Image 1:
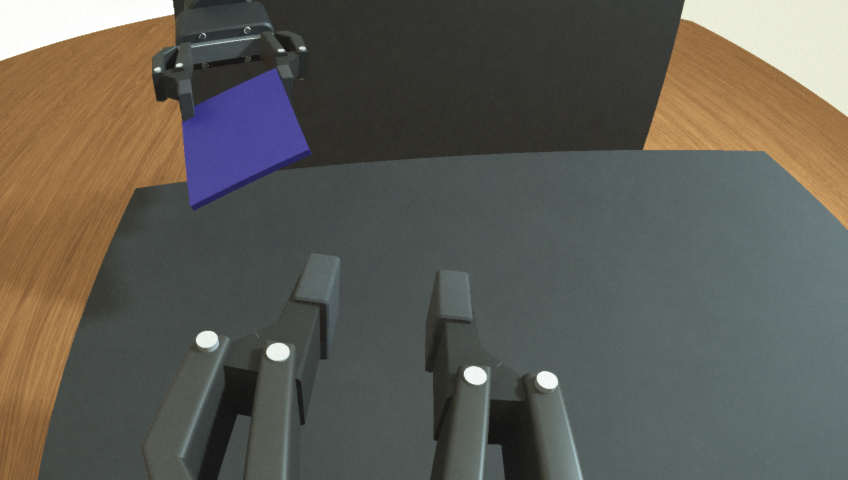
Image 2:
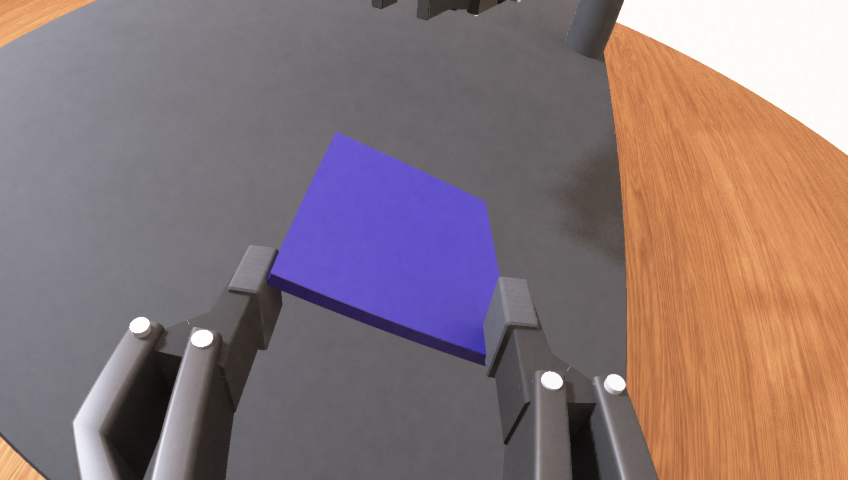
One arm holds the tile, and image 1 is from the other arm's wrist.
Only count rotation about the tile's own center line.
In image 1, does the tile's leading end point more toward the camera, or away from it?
toward
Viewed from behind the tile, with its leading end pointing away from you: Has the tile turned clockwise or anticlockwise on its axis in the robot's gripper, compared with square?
clockwise
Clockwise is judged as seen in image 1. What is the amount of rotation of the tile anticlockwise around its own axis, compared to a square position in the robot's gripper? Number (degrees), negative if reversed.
19
